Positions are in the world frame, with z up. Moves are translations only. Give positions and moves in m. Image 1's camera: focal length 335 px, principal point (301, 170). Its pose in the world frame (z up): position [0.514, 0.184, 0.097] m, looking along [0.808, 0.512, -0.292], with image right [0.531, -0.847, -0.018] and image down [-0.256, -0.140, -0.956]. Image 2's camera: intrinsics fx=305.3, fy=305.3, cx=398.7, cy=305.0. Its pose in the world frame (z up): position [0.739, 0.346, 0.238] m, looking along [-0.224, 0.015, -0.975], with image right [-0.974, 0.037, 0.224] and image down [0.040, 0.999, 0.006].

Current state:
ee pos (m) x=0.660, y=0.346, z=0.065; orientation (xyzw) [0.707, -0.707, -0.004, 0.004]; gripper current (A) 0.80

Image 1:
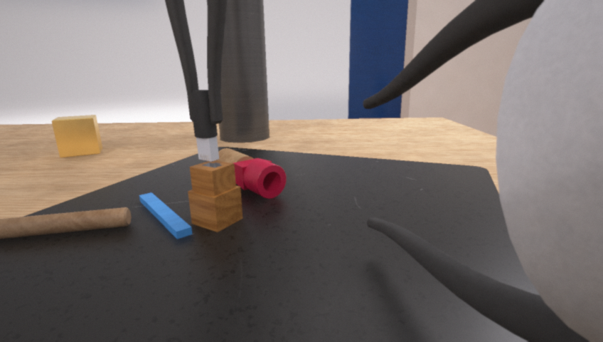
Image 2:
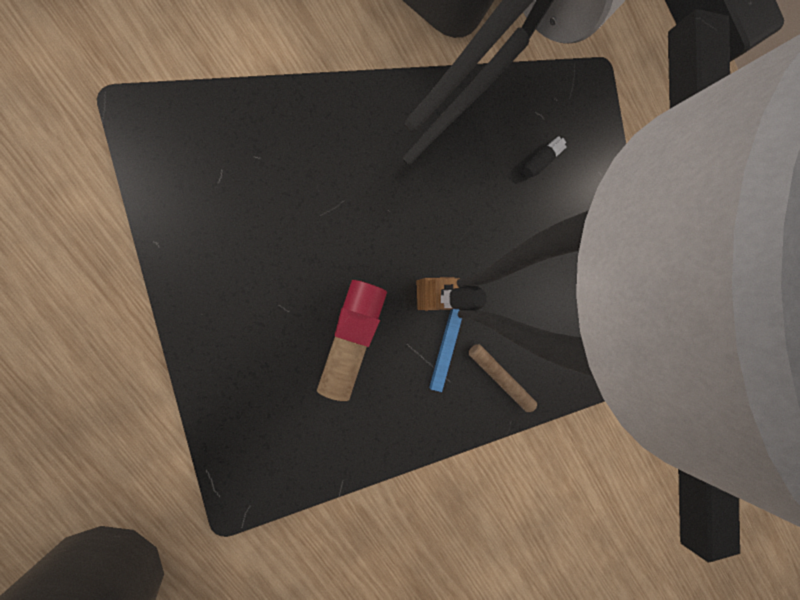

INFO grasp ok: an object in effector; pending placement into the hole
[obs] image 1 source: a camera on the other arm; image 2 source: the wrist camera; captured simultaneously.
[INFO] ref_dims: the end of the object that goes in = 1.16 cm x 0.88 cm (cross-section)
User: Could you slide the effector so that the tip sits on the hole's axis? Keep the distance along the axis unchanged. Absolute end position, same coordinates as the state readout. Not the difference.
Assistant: x=0.658, y=0.342, z=0.065
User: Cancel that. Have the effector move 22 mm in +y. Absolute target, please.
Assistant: x=0.660, y=0.368, z=0.065
